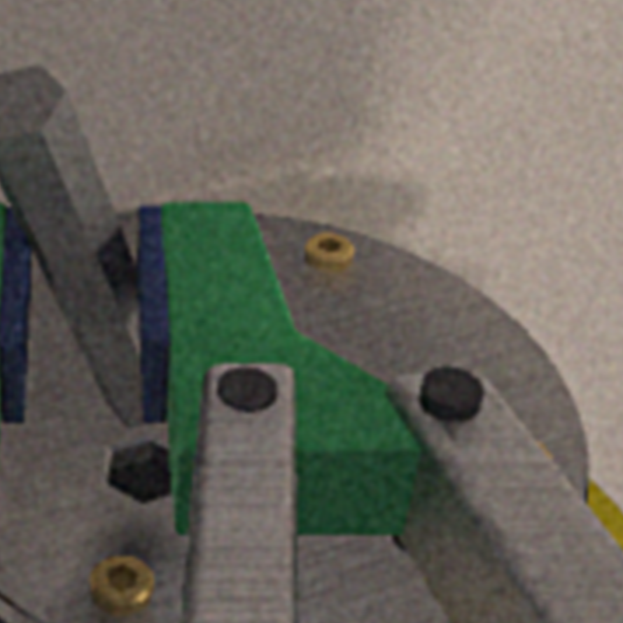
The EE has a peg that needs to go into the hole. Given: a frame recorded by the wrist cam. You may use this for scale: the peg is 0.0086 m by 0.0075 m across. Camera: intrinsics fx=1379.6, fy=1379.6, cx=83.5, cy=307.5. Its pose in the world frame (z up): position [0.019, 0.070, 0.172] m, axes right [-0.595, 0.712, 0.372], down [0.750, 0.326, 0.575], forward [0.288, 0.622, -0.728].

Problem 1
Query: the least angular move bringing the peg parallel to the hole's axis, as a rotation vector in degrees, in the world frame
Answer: [5, -6, -20]

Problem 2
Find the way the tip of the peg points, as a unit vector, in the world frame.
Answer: [0.49, 0.86, -0.14]

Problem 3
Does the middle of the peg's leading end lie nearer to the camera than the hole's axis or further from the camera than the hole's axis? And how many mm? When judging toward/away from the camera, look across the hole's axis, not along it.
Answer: Nearer, 1 mm

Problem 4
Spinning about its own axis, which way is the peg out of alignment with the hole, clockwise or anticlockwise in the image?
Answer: It's out clockwise.

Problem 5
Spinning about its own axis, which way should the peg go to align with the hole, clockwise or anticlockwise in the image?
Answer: It should go anticlockwise.

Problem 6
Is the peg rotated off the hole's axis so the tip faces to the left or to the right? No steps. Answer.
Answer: Right

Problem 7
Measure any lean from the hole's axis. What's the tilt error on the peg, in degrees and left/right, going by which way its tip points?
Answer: 15° right

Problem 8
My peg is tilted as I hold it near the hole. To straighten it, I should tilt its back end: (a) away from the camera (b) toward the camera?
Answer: a

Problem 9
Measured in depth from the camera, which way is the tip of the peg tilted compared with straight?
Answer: Away from the camera

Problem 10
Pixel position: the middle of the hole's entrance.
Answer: [147, 468]

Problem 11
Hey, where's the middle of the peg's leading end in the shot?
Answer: [145, 395]

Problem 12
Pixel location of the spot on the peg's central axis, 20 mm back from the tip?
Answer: [96, 284]

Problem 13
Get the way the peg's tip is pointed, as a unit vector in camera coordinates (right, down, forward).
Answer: [0.27, 0.57, 0.78]

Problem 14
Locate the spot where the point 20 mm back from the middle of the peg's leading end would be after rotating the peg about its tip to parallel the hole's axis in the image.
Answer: [151, 240]

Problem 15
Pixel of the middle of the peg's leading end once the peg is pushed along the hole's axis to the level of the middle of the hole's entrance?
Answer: [142, 472]
